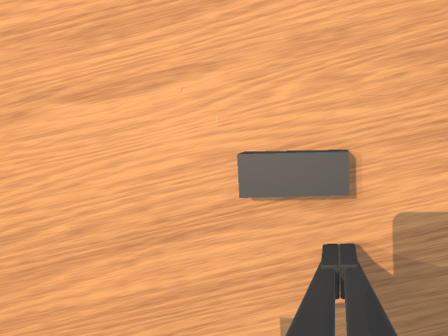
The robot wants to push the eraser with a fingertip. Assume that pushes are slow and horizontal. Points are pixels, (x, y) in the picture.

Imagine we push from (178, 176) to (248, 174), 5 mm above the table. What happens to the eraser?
It slides along with almost no turn.
